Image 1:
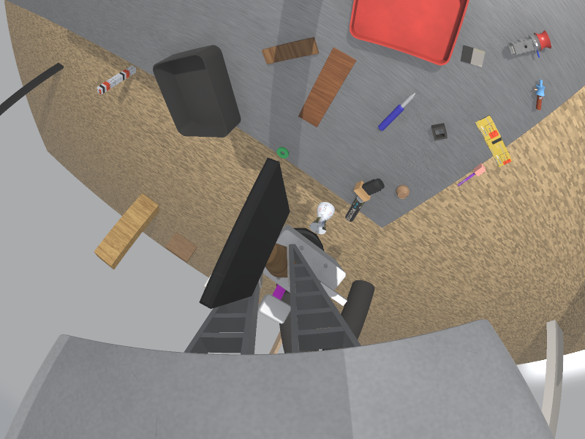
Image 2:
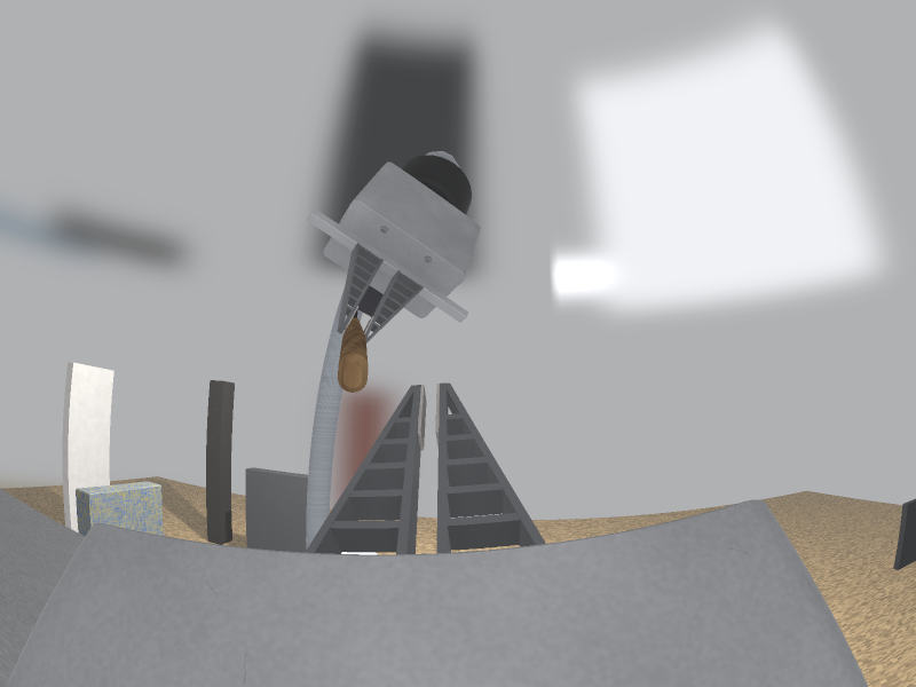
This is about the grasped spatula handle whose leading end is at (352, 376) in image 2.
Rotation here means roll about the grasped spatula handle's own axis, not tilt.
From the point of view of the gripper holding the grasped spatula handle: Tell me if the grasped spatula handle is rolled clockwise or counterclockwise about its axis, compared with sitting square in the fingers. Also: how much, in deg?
clockwise, 28°
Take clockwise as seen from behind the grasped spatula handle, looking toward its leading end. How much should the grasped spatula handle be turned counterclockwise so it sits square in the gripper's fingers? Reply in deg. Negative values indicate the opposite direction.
28
